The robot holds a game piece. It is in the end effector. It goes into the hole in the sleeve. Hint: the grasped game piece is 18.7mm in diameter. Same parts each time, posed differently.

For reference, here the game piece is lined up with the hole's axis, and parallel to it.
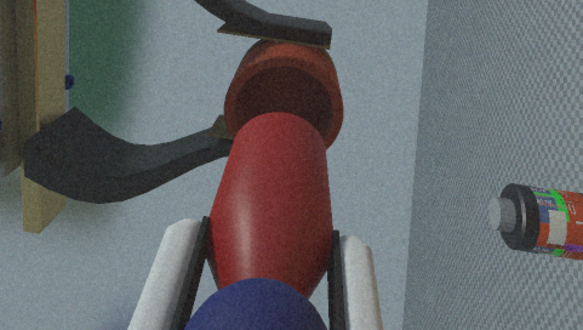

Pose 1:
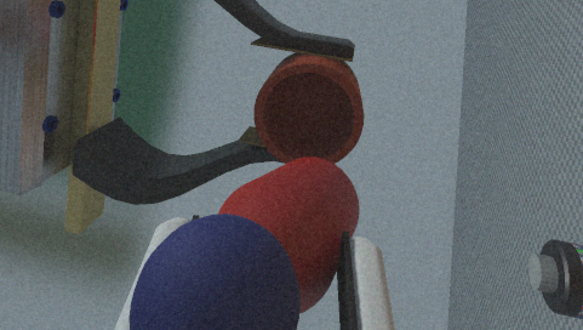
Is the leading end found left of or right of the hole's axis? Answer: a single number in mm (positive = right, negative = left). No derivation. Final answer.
+4.2
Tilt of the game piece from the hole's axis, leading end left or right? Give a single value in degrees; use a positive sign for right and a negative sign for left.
+12
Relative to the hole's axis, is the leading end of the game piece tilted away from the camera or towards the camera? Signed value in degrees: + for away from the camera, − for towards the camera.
+14
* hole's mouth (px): [308, 117]
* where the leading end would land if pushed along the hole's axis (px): [319, 148]

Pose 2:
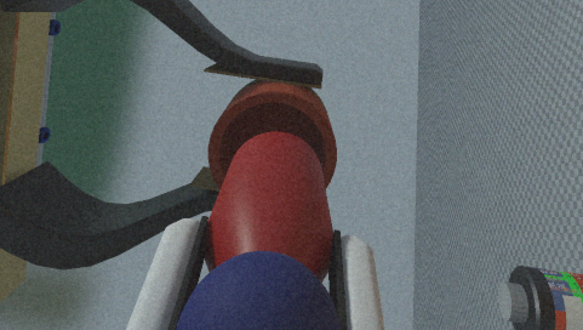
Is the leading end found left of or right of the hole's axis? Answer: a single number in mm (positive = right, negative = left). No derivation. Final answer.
+1.3
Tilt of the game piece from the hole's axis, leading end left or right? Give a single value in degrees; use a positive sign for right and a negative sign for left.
0
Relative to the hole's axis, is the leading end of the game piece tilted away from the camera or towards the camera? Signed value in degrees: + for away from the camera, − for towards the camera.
0
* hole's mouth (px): [272, 155]
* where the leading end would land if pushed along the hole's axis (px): [277, 158]

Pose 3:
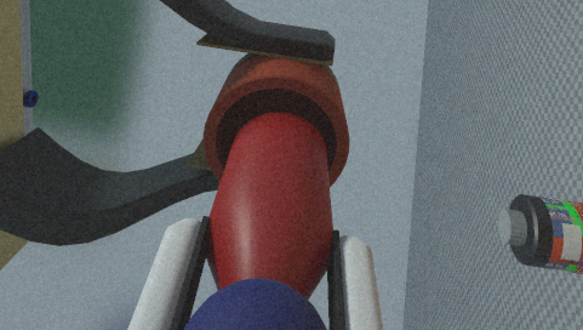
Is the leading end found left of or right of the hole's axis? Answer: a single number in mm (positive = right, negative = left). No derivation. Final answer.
+0.8
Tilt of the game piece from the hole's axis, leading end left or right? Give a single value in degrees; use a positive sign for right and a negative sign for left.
0
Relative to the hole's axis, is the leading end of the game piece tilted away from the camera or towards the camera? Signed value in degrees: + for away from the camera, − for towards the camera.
0
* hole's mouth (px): [276, 145]
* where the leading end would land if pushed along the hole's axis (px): [279, 153]

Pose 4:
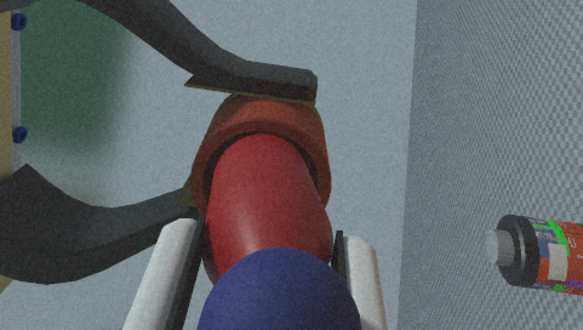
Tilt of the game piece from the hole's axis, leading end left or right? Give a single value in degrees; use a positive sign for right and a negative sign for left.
-5
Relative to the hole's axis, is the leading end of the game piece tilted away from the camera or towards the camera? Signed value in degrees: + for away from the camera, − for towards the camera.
+11
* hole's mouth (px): [260, 184]
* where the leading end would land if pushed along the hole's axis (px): [261, 174]

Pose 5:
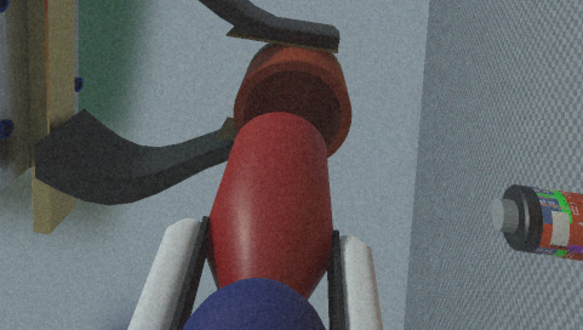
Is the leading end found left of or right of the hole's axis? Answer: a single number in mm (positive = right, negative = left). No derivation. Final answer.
-2.0
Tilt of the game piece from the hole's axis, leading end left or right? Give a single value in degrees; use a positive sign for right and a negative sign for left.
0
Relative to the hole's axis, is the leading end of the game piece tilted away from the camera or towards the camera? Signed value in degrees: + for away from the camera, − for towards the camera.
0
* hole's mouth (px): [292, 116]
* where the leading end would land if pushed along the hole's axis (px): [284, 111]

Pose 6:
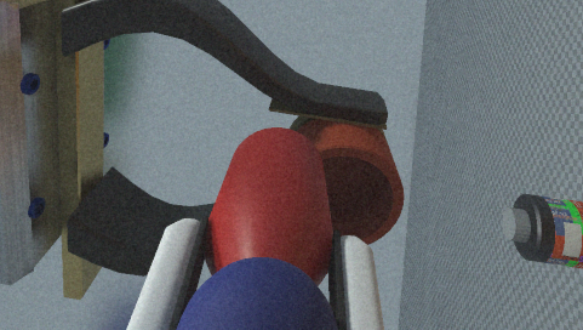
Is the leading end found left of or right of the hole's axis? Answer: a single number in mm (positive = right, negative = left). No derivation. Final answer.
-13.8
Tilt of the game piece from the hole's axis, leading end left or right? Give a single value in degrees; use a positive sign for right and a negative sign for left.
-1
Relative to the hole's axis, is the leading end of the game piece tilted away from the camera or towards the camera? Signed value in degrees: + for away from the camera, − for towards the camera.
+11
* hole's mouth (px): [341, 201]
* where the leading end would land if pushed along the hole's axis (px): [279, 143]

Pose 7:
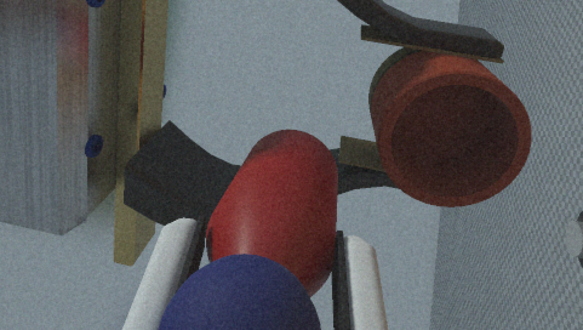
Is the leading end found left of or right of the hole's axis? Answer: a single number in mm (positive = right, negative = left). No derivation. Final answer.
-32.3
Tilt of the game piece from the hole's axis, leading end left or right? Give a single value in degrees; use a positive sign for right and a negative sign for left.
0
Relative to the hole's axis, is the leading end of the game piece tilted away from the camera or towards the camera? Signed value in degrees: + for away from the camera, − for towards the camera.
+9
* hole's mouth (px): [453, 143]
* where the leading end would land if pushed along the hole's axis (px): [291, 170]
